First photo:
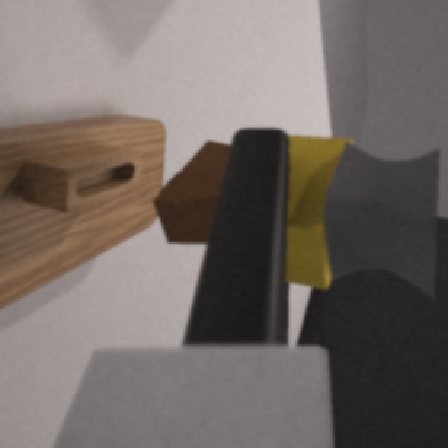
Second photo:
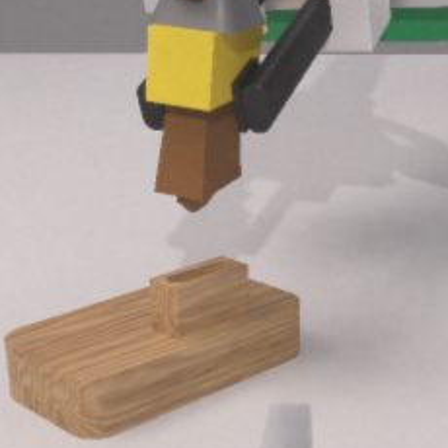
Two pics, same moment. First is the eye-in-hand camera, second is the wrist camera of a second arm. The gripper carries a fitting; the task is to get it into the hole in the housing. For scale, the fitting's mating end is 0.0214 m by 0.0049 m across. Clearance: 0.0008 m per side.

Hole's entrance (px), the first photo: (108, 179)
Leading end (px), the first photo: (168, 185)
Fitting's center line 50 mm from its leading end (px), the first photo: (343, 207)
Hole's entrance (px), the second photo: (199, 271)
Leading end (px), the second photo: (197, 207)
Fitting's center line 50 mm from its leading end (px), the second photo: (208, 20)
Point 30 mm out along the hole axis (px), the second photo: (197, 167)
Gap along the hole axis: 19.2 mm
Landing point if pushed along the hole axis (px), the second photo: (199, 274)
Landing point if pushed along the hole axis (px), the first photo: (112, 173)
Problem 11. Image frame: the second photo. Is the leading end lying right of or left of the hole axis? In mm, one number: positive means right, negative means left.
-0.1
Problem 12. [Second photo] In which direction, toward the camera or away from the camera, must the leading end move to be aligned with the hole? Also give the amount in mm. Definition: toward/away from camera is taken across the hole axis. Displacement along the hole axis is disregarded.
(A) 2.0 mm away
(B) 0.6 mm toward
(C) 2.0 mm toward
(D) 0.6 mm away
A
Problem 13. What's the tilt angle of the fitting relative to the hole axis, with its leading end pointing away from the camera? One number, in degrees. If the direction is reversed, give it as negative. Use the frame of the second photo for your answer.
2.3
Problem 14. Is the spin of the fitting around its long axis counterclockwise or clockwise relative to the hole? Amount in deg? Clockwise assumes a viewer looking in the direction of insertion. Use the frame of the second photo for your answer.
Counterclockwise, 24.4°
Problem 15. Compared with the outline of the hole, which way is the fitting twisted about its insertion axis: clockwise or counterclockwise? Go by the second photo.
It's twisted counterclockwise.
